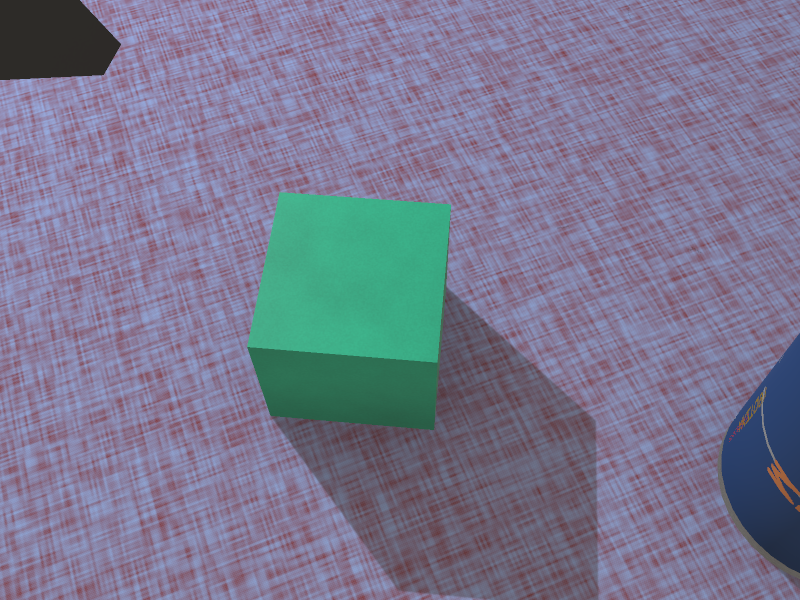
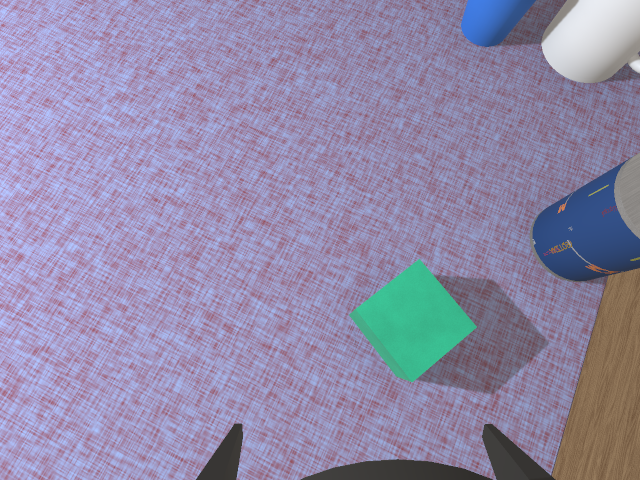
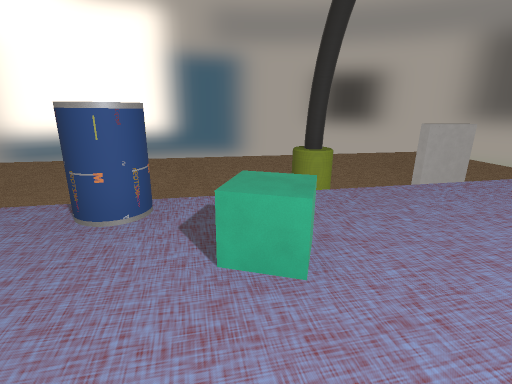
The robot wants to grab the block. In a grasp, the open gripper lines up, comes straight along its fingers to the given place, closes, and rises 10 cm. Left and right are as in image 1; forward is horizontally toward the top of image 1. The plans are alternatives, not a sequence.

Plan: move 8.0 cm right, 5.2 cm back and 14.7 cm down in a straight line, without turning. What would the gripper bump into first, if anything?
The block

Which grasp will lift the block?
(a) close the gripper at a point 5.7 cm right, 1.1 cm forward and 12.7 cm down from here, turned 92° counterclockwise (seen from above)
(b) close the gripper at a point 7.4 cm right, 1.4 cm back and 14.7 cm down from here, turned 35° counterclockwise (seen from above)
(b)

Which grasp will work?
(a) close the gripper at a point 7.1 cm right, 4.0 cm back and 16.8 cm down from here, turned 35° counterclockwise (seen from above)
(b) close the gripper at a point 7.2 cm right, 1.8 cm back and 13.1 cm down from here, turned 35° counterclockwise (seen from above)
(b)

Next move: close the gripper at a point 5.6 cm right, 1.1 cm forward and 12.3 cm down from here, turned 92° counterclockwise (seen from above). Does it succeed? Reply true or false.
false

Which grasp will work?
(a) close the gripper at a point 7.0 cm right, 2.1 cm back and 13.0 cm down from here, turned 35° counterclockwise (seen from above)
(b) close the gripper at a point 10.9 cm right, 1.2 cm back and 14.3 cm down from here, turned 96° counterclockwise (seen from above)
(a)

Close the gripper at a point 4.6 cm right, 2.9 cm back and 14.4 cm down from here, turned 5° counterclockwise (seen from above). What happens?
It slips out as the fingers close.

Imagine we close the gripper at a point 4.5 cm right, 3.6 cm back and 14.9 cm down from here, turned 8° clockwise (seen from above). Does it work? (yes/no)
no

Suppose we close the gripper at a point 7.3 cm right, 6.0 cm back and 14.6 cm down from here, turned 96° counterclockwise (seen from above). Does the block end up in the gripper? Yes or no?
No
